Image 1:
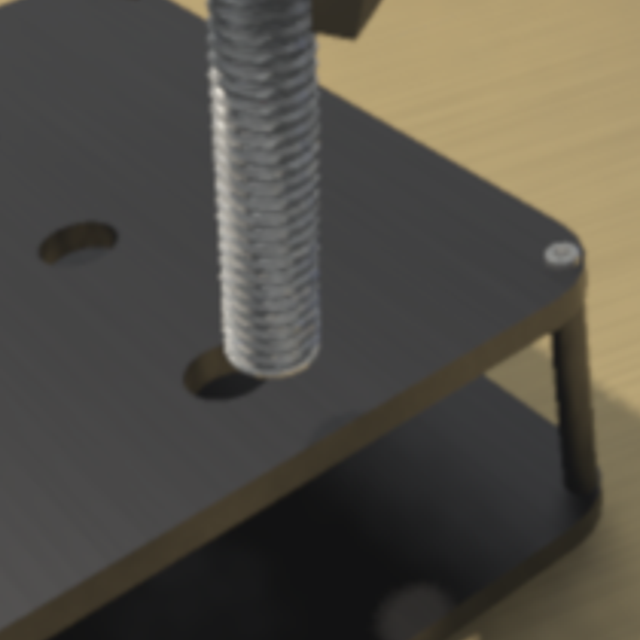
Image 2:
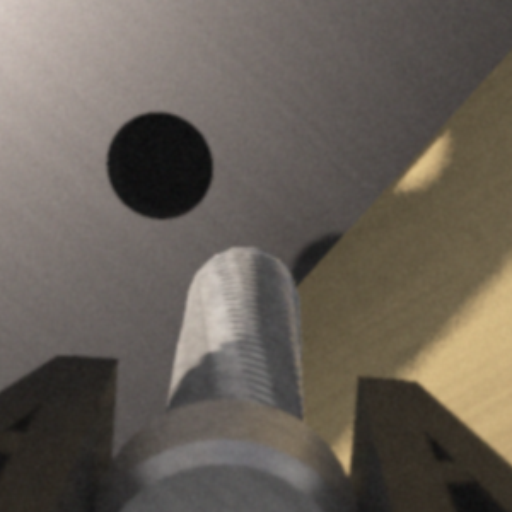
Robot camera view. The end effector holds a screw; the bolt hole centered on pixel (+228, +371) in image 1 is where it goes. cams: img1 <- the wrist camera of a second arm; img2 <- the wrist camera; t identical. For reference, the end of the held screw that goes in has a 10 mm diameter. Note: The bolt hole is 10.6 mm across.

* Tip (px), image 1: [272, 348]
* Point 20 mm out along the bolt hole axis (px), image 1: [193, 229]
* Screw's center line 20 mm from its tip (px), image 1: [267, 194]
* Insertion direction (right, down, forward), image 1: [0.08, 0.81, 0.58]
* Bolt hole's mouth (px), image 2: [159, 166]
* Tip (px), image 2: [244, 298]
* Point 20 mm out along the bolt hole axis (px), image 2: [104, 199]
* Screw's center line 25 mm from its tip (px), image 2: [238, 379]
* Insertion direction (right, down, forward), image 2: [0.10, -0.20, 0.97]
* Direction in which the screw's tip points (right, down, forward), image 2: [-0.07, -0.23, 0.97]
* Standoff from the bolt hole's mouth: 12 mm
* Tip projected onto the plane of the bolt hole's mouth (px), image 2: [267, 271]
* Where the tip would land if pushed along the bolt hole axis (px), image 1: [291, 433]
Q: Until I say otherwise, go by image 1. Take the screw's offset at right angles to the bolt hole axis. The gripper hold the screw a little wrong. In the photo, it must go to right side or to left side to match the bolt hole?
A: Left side
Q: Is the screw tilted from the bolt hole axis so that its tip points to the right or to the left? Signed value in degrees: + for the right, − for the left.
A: -8
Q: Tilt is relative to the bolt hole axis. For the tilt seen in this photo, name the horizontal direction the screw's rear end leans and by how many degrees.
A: Right, 8°
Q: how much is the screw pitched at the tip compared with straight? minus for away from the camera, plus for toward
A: -5°
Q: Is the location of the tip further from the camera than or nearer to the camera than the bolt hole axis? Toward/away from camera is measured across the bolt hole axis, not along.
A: Nearer
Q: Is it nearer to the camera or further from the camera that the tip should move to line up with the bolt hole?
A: Further
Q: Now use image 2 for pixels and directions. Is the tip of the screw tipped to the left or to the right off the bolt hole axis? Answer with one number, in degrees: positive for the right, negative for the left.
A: -9
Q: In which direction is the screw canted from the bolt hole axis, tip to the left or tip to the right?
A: Left
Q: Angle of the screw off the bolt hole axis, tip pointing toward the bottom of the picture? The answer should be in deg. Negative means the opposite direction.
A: -2
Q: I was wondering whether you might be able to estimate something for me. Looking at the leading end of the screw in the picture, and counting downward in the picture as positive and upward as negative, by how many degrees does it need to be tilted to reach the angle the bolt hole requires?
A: +2°
